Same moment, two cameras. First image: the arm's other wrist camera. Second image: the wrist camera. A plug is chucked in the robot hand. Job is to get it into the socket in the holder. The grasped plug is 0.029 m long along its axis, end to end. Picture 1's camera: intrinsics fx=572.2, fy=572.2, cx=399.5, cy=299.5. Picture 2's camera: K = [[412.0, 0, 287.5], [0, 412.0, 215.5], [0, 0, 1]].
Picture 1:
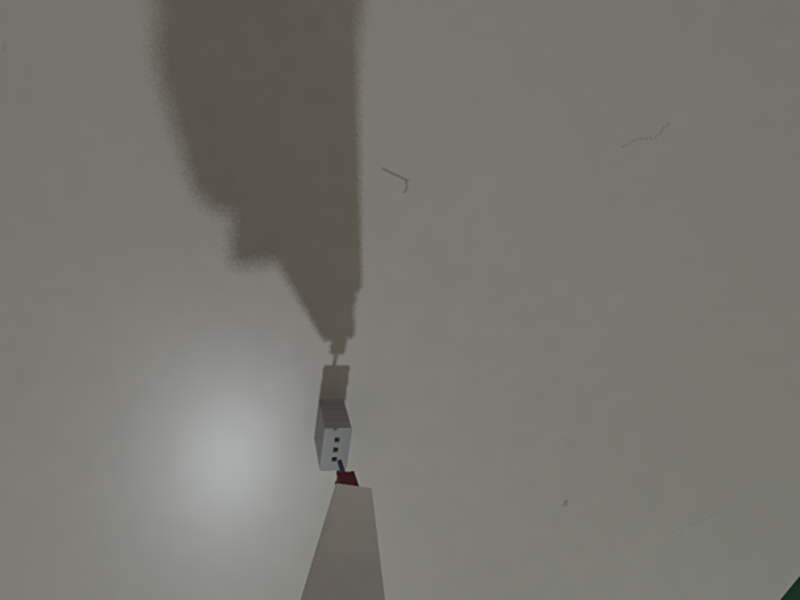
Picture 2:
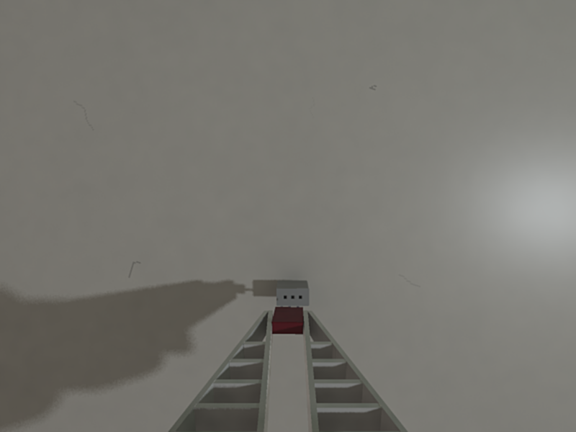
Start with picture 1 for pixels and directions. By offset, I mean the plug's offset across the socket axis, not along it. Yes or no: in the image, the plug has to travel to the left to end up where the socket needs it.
No
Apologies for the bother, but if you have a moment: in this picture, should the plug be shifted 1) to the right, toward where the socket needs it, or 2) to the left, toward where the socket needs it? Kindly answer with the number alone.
1
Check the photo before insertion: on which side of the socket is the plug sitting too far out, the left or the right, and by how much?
The left, 1 mm
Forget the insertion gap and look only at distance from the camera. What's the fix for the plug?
Move it away from the camera.
